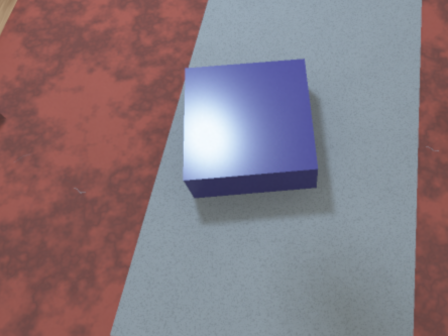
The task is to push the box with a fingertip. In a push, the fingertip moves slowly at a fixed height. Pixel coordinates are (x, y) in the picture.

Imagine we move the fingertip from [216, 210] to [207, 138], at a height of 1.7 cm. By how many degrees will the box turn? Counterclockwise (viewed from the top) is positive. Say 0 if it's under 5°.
-34
